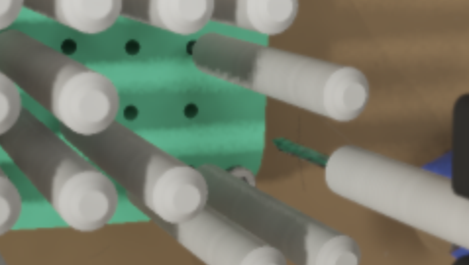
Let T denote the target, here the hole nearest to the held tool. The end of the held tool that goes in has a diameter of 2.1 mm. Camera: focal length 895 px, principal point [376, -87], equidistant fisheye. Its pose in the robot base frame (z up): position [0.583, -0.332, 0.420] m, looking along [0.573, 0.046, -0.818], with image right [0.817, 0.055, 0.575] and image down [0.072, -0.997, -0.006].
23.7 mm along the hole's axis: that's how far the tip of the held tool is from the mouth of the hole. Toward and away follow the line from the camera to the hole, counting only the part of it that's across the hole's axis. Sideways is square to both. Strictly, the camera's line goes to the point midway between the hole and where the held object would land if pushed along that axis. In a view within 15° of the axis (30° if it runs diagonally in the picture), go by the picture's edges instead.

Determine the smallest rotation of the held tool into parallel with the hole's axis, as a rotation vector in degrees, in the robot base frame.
[1, 0, 0]
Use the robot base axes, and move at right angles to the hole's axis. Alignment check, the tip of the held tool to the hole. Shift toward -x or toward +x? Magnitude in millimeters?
3 mm -x
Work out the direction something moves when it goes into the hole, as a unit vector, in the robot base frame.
[0.00, 0.00, -1.00]
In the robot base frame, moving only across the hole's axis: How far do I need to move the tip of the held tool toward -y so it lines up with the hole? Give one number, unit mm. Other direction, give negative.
0
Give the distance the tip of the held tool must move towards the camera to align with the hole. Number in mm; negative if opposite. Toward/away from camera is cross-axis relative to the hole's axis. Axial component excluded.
+3
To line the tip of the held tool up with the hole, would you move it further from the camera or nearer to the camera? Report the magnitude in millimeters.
3 mm nearer
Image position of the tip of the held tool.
[272, 140]
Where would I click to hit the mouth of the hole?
[191, 110]
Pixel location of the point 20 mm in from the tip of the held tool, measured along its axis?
[345, 169]
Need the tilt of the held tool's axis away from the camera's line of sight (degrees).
31
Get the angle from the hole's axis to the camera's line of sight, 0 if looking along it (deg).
26
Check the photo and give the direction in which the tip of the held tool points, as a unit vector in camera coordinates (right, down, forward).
[-0.57, 0.02, 0.82]
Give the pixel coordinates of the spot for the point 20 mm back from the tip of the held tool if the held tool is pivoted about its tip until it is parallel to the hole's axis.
[345, 171]
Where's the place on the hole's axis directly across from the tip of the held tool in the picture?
[254, 140]
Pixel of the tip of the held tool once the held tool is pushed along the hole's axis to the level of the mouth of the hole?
[207, 111]
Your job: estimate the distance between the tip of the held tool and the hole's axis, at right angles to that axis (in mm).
3
